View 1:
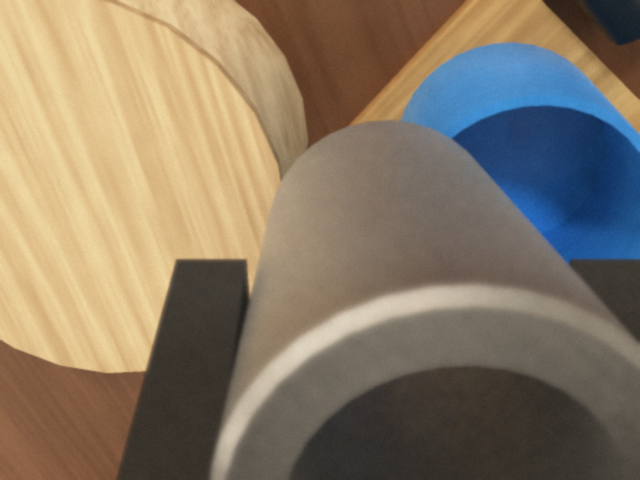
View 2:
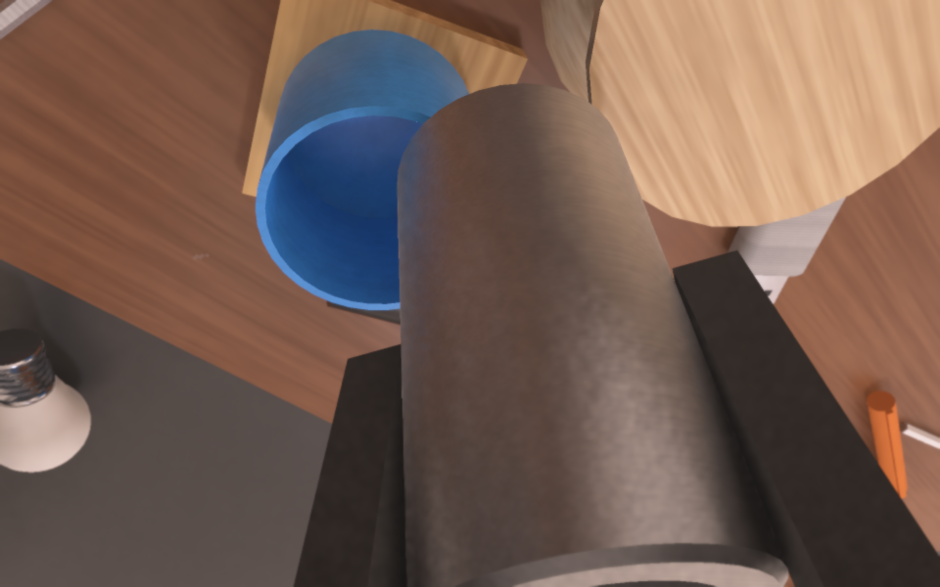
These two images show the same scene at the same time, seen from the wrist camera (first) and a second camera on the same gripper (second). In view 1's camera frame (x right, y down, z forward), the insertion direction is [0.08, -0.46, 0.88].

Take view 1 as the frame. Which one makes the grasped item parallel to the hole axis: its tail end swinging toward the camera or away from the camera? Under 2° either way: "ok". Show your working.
If it were straight, the grasped item would be seen about 27° from end-on
It's seen about 19° from end-on
Its tail end leans 27 - 19 = 8° toward the camera, so its tip points away from the camera
=> away
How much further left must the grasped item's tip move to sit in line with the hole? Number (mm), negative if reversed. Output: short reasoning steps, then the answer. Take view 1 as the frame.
Tip at (383, 236), hole at (529, 222)
Gap along the axis ≈ 4.1 mm
Pushed straight in, it lands at (383, 222)
Its miss has a component of 142.9 px left
Scale that way ≈ 7.49 px/mm
Offset = 142.9 / 7.49 = 19.1 mm
=> -19.1
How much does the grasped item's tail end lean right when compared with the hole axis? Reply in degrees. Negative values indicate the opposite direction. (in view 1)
6
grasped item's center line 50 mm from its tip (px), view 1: (442, 469)
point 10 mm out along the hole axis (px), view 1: (543, 258)
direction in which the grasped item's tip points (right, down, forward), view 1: [0.00, -0.33, 0.94]
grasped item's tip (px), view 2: (510, 184)
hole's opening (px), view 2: (380, 220)
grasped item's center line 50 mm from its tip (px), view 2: (584, 558)
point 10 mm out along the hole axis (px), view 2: (381, 261)
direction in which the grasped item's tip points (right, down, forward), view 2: [-0.09, -0.76, 0.65]
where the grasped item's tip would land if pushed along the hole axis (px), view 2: (505, 169)
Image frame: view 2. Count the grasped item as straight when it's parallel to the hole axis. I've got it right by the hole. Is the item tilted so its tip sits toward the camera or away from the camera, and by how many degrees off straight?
Tip toward the camera, 9°
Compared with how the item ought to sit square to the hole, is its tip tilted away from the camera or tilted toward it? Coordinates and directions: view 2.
Toward it
